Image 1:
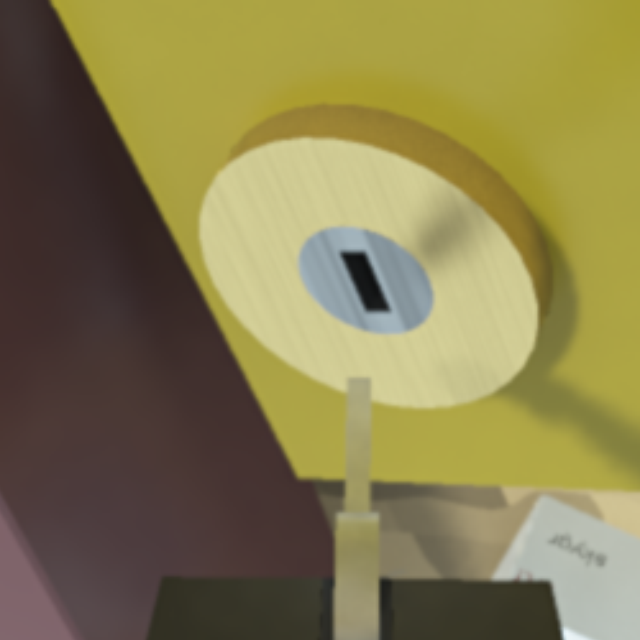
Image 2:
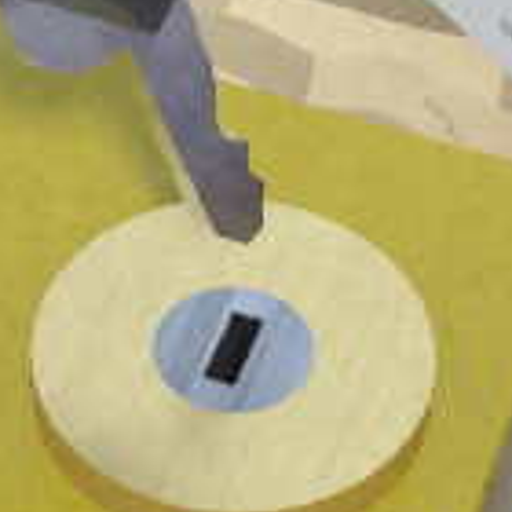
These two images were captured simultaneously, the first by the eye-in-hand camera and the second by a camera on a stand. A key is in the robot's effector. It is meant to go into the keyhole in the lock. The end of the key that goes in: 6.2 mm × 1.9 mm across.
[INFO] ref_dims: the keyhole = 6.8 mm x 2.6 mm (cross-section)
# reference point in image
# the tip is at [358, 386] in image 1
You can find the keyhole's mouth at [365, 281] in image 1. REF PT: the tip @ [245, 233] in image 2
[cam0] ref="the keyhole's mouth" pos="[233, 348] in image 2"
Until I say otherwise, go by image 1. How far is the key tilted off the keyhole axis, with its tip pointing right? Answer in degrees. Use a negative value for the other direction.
-16

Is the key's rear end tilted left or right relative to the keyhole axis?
right

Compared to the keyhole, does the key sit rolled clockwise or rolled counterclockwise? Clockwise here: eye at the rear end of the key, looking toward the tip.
clockwise

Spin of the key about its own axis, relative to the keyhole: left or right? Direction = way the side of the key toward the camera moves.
right

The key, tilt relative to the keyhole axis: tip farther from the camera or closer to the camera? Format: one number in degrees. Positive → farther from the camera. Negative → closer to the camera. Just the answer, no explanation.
14

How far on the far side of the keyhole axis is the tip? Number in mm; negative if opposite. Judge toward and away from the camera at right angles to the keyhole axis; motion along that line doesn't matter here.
2.9
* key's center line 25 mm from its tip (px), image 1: [356, 605]
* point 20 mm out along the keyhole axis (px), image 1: [277, 453]
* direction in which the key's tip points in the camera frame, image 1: [-0.01, -0.70, 0.71]
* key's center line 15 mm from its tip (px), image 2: [177, 83]
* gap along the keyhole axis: 8.1 mm
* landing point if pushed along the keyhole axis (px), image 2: [242, 303]
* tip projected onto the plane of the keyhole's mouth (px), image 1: [391, 319]

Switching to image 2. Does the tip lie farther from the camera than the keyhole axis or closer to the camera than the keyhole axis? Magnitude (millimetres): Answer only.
farther, 4.5 mm

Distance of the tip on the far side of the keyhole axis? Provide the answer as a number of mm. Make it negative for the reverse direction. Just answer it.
4.5
